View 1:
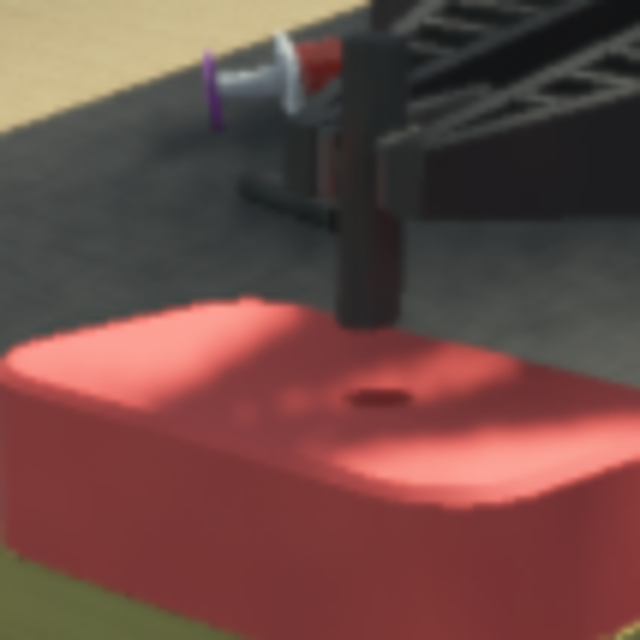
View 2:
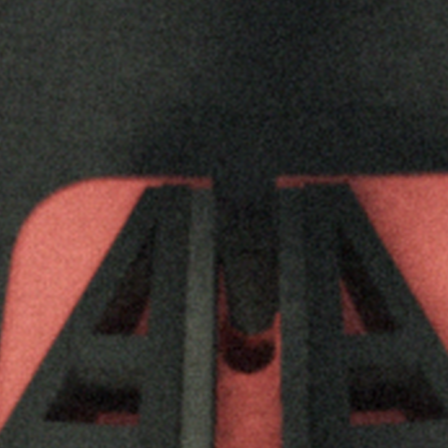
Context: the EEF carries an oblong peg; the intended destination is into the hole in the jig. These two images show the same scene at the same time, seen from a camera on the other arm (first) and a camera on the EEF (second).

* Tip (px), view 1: (368, 323)
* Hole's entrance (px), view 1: (378, 397)
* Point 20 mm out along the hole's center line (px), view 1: (385, 192)
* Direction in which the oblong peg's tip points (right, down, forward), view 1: [-0.03, 0.90, 0.43]
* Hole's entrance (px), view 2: (248, 340)
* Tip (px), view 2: (252, 304)
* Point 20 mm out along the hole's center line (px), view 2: (244, 263)
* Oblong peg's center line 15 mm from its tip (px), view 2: (248, 235)
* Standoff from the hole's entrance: 7.5 mm
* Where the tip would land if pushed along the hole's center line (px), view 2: (253, 330)
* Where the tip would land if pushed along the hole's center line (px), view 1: (366, 398)
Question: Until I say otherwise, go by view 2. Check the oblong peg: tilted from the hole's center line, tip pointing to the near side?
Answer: Yes
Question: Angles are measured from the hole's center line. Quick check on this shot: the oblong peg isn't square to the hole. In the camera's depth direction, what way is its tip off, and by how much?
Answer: Toward the camera, 2°
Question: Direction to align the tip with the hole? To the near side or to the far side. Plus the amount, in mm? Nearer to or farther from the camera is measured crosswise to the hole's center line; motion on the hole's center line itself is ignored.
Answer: Near side, 1.1 mm
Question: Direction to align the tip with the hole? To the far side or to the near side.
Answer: Near side
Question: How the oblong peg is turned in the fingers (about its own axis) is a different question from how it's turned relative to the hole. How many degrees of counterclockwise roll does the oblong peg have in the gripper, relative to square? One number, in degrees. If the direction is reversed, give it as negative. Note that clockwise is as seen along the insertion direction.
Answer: 0
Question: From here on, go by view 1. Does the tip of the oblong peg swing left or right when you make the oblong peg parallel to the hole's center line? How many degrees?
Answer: 0 degrees
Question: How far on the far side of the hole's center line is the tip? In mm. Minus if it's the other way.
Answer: -0.5
